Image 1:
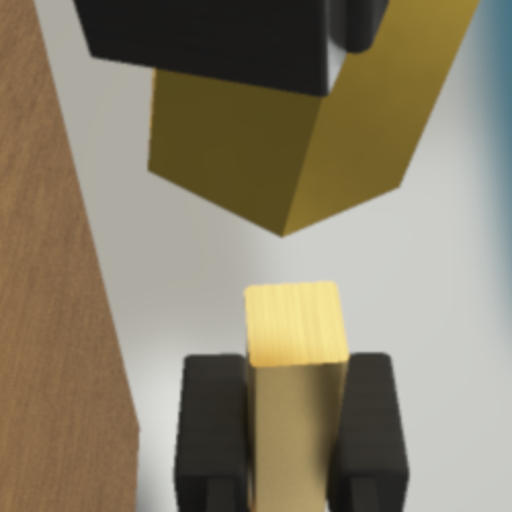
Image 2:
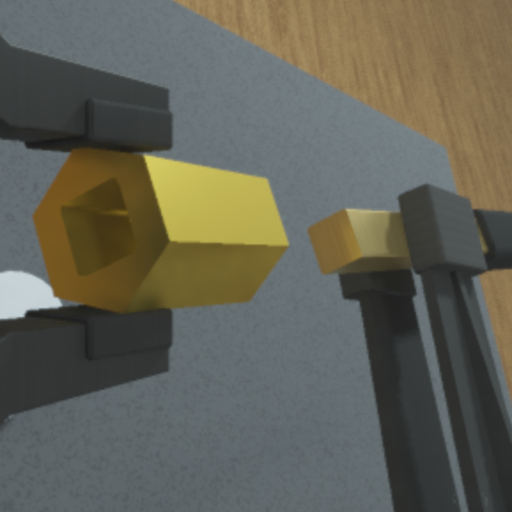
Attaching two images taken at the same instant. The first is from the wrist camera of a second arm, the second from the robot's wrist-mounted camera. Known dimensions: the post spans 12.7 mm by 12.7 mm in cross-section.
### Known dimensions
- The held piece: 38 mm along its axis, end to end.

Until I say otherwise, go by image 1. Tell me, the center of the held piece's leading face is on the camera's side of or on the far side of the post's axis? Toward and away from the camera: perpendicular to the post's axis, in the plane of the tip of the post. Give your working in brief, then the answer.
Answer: Image 1: leading end at (271, 129), post at (295, 322)
Image 2: leading end at (229, 235), post at (333, 241)
Let g be the gap along the axis, d the offset away from image 1's camera, and s the offset to the right in image 1
s ≈ -3.6 mm
In image 1 it looks 19.9 mm out along the axis: 0.56 g + 0.83 d + 0.02 s = 19.9
In image 2 it looks -1.5 mm across the axis (down is positive): -0.96 d - 0.26 s = -1.5
Solving: g = 31.9 mm, d = 2.5 mm
Answer: far side
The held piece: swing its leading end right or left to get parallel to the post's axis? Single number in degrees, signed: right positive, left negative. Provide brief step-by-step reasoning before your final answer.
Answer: Leading end at (271, 129)
10 mm back along its center line: (288, 56)
If it were straight, that would be at (272, 53)
The difference has a component of 16.2 px right
At about 10.31 px/mm, that's 16.2 / 10.31 = 1.6 mm
Its rear end leans asin(1.6 / 10) = 9° that way, so its leading end points left
Answer: 9
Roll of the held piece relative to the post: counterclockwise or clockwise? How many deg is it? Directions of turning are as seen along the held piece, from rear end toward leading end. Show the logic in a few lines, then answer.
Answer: Across its leading end, its midline runs from (149, 120) to (387, 138)
Matched to the post, that would run from (149, 121) to (387, 137)
So it's rolled about 1° clockwise
Answer: 1° clockwise
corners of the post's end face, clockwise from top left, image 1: (244, 286), (336, 280), (349, 361), (250, 367)
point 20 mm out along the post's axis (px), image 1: (300, 223)
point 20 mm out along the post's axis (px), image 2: (281, 242)
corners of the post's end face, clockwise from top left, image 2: (306, 228), (345, 207), (362, 256), (322, 275)
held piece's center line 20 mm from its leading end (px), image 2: (167, 231)
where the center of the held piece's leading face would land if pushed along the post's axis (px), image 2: (319, 235)
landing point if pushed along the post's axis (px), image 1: (268, 305)
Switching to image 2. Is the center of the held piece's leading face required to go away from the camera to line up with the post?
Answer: no
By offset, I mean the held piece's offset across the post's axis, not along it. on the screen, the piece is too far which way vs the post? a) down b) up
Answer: b
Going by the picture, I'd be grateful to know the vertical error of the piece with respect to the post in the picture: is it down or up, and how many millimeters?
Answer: Up, 1.5 mm
